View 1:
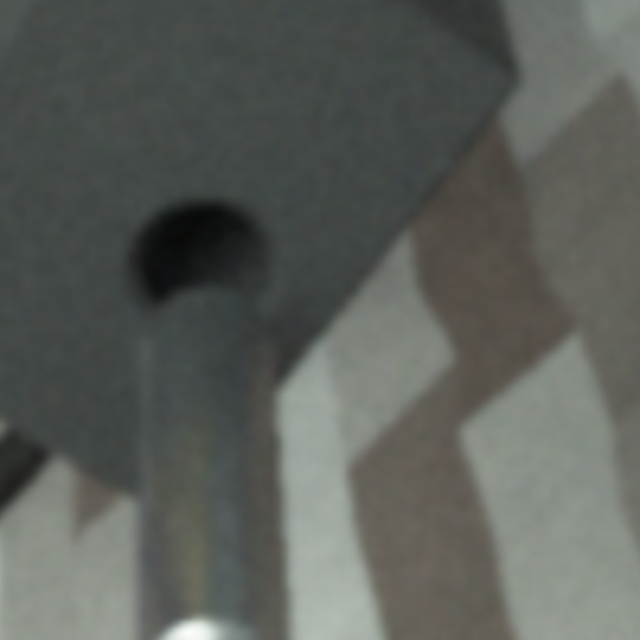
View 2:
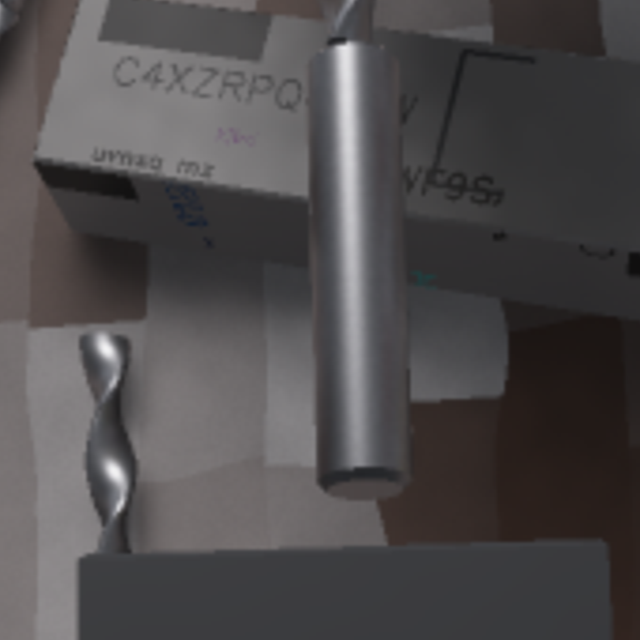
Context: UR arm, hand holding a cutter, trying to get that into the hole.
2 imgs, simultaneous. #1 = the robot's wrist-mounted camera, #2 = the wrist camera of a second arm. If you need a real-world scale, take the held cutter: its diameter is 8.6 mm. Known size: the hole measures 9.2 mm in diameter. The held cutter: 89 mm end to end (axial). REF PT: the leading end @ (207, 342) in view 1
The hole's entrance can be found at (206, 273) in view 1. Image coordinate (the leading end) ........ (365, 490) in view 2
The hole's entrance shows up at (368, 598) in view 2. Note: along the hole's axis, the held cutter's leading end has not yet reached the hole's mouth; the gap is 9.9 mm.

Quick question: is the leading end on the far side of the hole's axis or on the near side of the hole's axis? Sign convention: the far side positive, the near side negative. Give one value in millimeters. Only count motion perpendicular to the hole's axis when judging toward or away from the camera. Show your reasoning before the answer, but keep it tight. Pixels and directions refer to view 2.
View 2: leading end at (365, 490), hole at (368, 598)
View 1: leading end at (207, 342), hole at (206, 273)
Let g be the gap along the axis, d the offset away from view 2's camera, and s the offset to the right in view 2
s ≈ 0.0 mm
In view 2 it looks 9.7 mm out along the axis: 0.98 g - 0.2 d = 9.7
In view 1 it looks 0.0 mm across the axis (right is positive): 0.8 d - 0.6 s = 0.0
Solving: g = 9.9 mm, d = 0.0 mm
Answer: 0.0
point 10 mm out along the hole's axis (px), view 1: (207, 343)
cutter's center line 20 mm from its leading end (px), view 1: (211, 501)
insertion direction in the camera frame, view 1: [0.01, -0.63, 0.77]
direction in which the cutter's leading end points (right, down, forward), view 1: [0.01, -0.63, 0.77]
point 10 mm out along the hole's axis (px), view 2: (365, 488)
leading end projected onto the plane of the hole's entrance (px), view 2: (368, 598)
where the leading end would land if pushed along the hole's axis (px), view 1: (206, 273)
